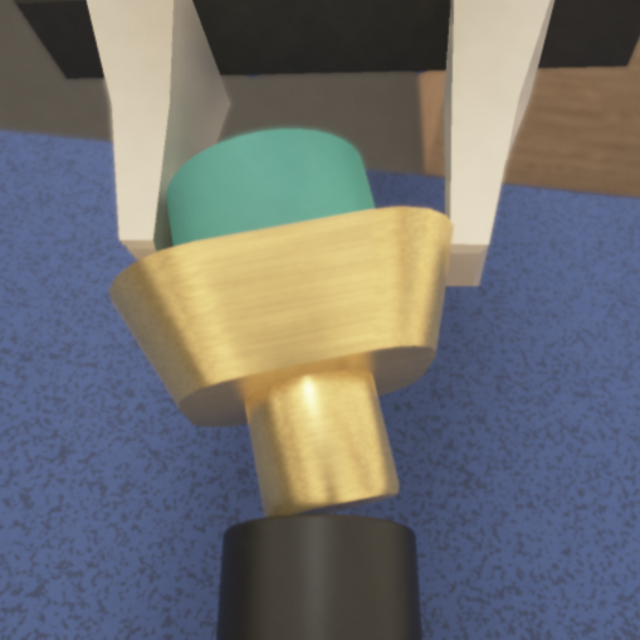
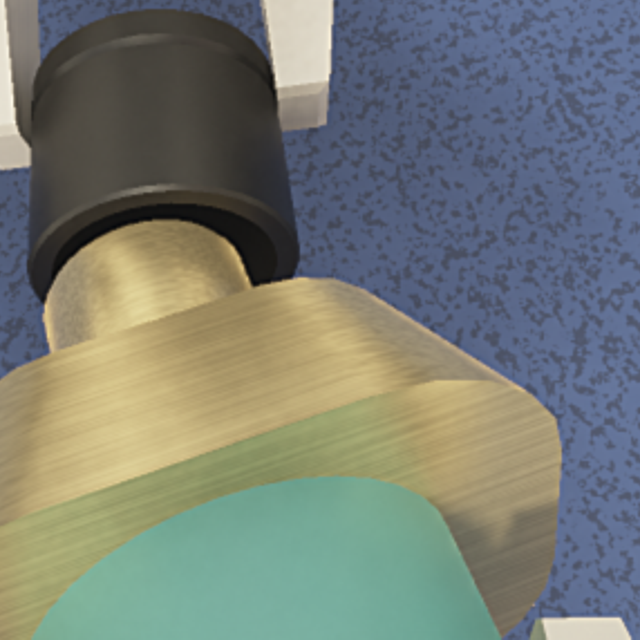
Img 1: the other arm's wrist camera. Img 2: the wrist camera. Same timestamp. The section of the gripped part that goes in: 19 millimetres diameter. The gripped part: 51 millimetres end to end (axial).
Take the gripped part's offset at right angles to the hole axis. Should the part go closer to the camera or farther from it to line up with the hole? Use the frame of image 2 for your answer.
Farther
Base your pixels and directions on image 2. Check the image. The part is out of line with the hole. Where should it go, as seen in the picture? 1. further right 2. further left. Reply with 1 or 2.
1
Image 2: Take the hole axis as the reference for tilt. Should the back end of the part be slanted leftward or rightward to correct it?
It should be slanted leftward.
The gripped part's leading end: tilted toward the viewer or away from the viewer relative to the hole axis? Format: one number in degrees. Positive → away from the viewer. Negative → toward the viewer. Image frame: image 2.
10.4
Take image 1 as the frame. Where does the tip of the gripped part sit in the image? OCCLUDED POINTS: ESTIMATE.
[333, 508]
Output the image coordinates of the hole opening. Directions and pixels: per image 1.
[319, 534]
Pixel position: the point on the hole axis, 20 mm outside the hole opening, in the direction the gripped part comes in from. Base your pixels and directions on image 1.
[319, 397]
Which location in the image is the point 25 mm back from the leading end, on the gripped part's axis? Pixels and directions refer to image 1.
[298, 337]
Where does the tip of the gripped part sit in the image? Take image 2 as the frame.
[144, 292]
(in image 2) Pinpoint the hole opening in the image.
[165, 270]
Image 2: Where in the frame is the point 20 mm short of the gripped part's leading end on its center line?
[199, 470]
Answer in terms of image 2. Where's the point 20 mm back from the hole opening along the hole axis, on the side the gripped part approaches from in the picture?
[178, 470]
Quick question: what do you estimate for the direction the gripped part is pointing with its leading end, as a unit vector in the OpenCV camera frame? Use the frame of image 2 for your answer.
[-0.30, -0.56, 0.77]
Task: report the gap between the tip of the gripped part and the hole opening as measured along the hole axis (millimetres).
3
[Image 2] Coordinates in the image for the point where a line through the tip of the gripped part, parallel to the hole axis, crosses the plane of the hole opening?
[142, 264]
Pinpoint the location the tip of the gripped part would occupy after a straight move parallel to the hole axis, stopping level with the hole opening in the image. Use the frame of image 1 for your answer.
[334, 532]
